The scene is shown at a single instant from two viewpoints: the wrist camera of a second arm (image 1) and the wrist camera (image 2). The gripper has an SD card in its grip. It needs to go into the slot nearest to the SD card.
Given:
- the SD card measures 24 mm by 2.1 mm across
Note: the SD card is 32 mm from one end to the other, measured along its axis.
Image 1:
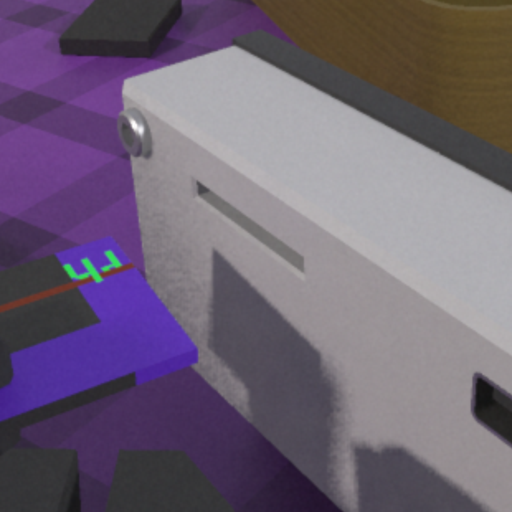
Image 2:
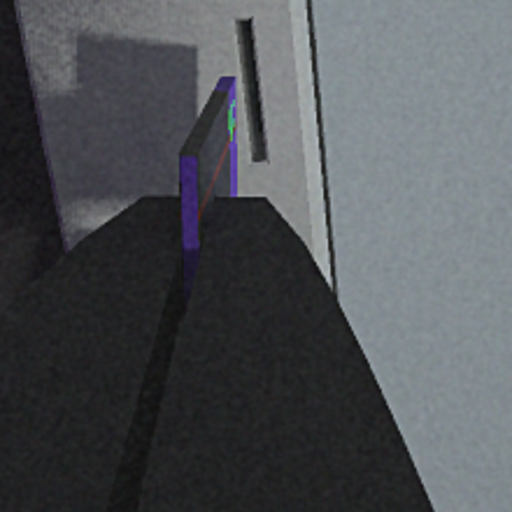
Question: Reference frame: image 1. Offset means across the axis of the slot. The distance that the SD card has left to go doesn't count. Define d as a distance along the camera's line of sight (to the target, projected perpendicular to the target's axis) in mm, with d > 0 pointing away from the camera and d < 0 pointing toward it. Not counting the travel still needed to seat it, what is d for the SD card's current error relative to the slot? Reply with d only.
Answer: -1.7
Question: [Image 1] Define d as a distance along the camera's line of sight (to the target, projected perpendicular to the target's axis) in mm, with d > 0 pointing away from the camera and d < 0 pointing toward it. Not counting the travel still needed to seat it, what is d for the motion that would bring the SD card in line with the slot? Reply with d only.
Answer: 1.7
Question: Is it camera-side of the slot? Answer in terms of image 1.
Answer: Yes.
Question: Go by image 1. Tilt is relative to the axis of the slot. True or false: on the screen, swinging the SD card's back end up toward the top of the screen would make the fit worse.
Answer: True
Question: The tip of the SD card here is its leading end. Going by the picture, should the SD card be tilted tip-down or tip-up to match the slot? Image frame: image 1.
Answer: tip-up
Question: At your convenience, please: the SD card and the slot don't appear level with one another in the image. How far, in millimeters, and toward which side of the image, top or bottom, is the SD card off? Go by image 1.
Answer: Toward the bottom, 3.6 mm
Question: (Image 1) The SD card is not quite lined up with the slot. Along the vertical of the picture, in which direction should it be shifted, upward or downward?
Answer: Upward
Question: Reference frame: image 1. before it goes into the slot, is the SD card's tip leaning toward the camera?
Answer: yes
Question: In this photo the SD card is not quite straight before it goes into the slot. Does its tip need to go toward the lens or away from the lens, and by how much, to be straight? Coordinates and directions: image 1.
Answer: Away from the lens, 4.2°
